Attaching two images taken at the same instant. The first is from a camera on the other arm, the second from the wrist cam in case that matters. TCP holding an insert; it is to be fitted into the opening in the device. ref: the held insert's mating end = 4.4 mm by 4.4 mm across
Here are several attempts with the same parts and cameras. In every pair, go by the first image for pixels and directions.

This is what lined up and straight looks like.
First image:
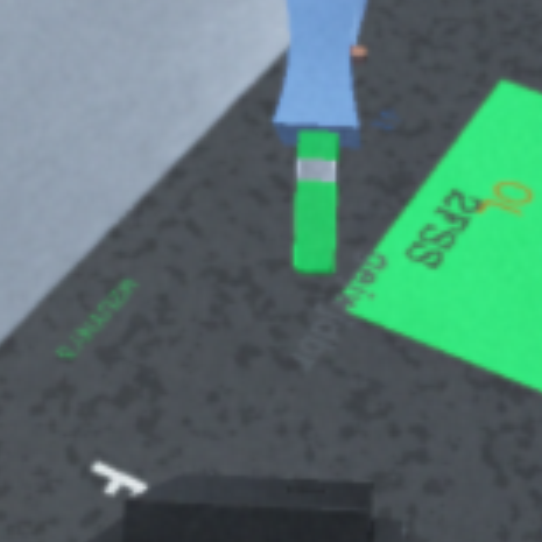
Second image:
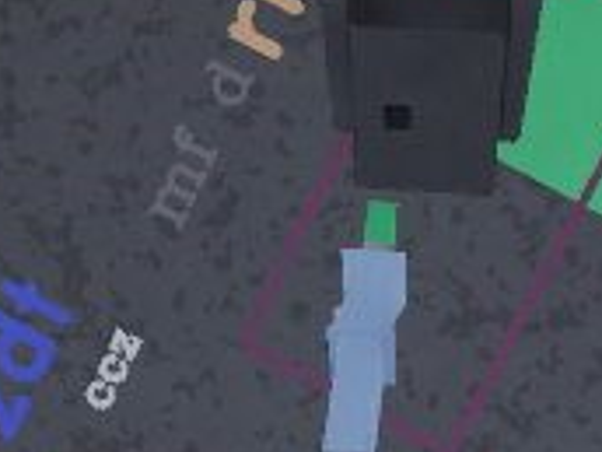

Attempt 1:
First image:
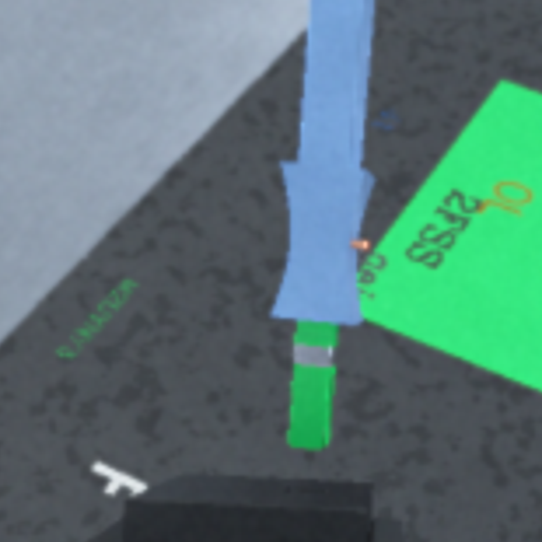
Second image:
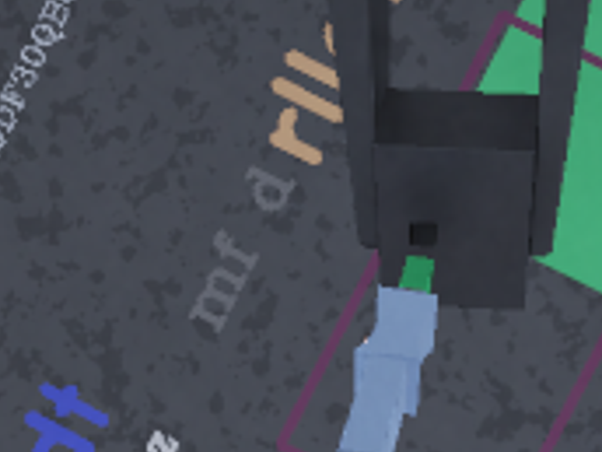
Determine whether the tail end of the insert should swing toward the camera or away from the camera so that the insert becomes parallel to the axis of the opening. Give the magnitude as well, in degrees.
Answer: away, 6°
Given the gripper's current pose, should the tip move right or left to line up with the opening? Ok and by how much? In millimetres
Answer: left, 0.2 mm
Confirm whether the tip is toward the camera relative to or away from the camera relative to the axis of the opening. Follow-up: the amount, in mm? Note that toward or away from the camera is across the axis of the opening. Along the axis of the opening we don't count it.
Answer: away, 3.0 mm
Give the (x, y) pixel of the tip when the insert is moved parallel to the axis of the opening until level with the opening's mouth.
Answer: (307, 488)

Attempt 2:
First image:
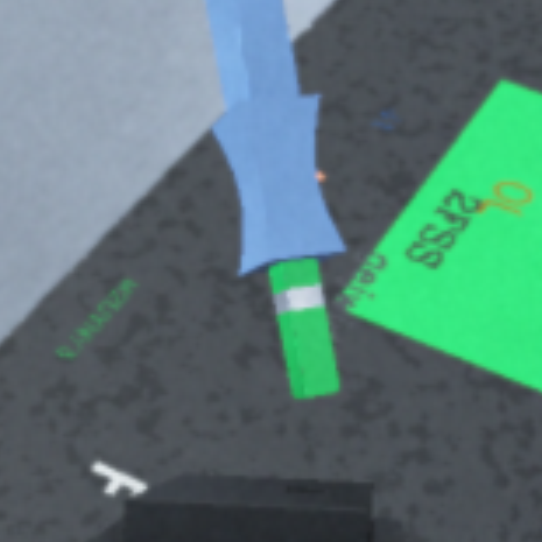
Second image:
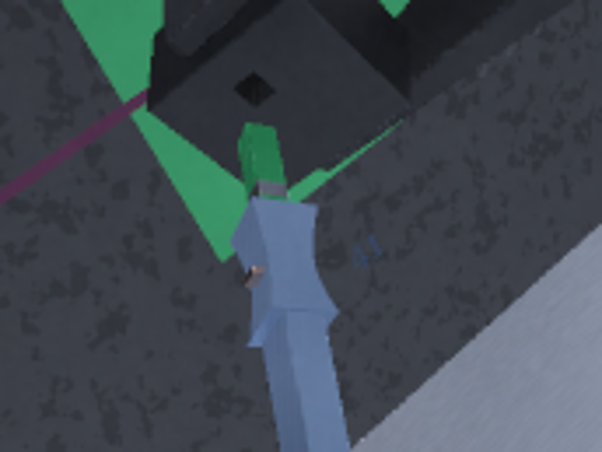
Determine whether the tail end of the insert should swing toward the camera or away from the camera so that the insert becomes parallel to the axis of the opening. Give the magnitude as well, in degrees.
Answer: 0°
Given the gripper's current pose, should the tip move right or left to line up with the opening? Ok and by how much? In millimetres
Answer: left, 0.9 mm
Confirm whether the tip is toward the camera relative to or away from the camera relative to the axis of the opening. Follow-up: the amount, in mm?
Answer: toward, 1.8 mm
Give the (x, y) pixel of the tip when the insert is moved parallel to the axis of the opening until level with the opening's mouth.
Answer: (313, 492)

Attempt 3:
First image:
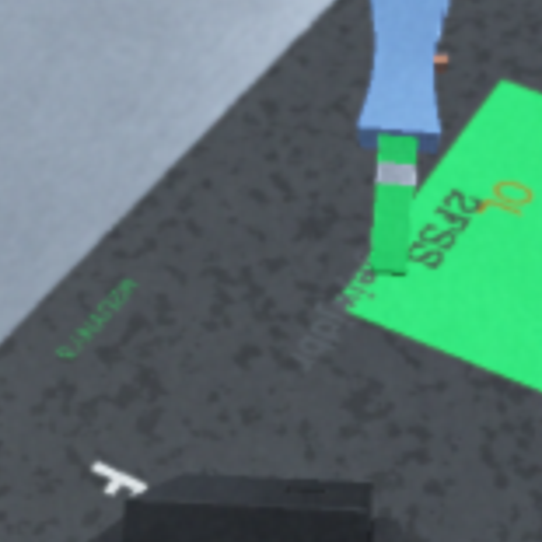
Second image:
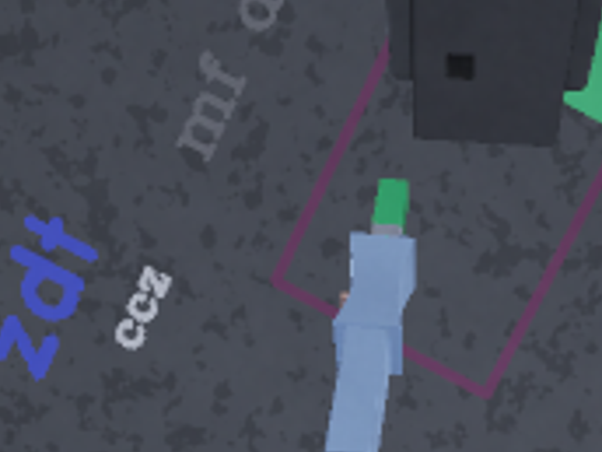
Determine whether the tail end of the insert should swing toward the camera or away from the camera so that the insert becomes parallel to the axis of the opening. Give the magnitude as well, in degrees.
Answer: 0°
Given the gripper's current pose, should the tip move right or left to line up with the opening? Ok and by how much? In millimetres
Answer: left, 8.8 mm
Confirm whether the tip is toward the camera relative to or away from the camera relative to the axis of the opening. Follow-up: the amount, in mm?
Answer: away, 2.9 mm
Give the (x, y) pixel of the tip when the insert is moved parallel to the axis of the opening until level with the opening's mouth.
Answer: (378, 491)

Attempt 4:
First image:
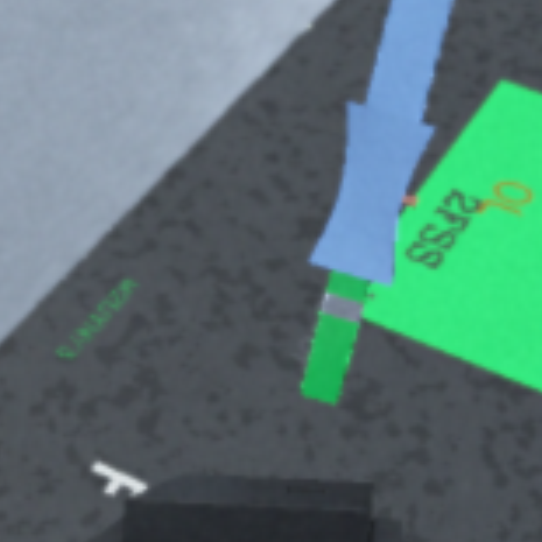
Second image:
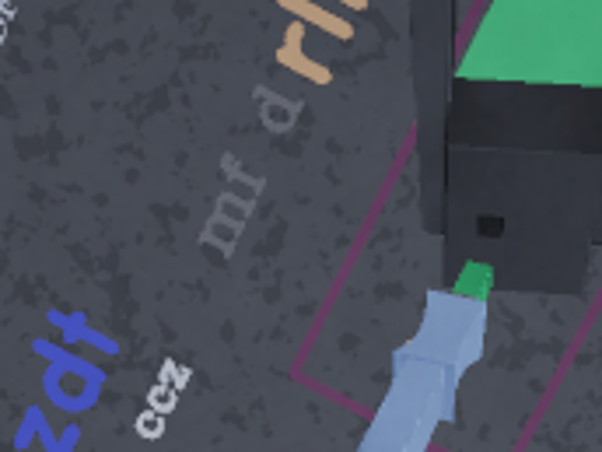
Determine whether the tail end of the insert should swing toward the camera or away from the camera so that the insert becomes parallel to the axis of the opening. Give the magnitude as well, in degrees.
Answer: away, 14°
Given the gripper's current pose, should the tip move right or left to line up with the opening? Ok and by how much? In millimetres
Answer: left, 1.2 mm
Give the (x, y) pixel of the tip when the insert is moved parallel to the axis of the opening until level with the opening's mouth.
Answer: (316, 490)

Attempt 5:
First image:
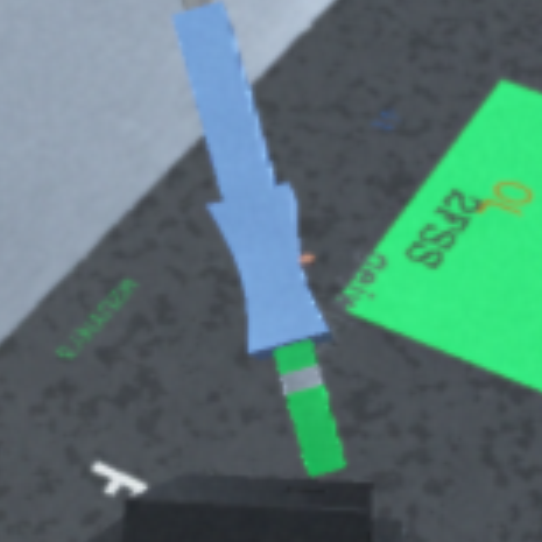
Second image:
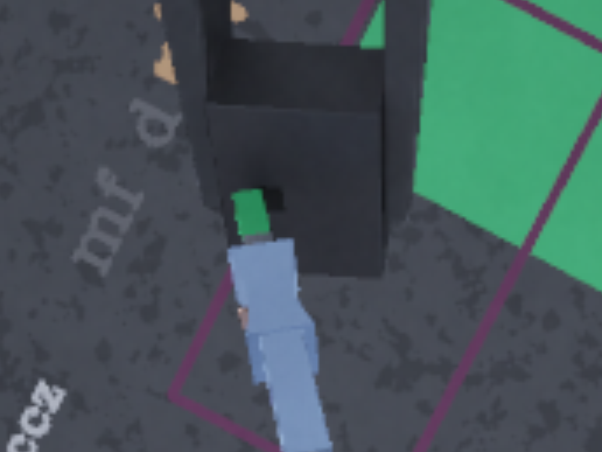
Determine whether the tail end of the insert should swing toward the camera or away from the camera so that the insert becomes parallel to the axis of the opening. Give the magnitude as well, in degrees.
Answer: toward, 4°
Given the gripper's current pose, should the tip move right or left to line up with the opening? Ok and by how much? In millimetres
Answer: left, 2.5 mm
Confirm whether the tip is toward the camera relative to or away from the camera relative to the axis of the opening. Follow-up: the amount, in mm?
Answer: toward, 1.5 mm
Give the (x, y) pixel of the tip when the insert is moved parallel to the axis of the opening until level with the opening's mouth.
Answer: (327, 492)
